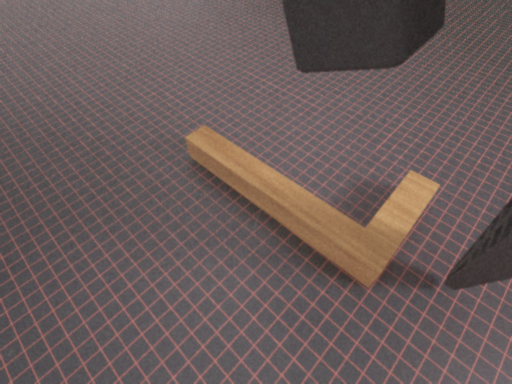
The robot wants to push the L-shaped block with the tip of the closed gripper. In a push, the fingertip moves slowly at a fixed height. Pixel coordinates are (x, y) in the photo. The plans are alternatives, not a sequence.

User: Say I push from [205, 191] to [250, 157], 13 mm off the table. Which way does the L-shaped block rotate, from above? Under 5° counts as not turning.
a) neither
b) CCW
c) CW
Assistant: c

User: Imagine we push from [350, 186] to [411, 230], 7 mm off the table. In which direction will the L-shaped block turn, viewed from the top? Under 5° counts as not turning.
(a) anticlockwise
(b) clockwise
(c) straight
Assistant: b

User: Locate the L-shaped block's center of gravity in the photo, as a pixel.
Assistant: [306, 199]

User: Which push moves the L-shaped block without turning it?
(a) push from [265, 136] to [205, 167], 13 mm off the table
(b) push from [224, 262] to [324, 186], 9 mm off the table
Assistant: (b)

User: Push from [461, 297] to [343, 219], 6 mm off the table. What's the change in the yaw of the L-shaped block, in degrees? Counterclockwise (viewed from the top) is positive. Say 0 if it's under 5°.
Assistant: 0

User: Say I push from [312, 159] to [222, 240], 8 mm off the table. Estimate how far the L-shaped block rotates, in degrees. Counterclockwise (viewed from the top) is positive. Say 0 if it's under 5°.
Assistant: 34

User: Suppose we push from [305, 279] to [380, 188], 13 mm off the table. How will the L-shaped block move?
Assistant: It slides, and turns counterclockwise by about 35° (seen from above).

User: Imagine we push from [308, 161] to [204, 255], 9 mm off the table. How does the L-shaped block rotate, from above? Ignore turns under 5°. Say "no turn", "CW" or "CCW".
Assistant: CCW

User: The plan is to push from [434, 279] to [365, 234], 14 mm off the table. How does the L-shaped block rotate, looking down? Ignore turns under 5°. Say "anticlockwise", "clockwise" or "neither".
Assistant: neither

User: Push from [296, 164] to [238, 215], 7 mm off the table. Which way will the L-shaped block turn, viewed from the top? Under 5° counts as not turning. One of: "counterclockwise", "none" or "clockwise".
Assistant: counterclockwise

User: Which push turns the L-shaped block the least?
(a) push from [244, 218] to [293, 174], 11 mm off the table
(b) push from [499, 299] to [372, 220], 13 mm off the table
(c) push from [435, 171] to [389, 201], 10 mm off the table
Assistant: (b)

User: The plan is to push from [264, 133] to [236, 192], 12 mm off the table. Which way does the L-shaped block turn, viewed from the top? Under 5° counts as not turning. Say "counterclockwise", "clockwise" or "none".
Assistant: counterclockwise
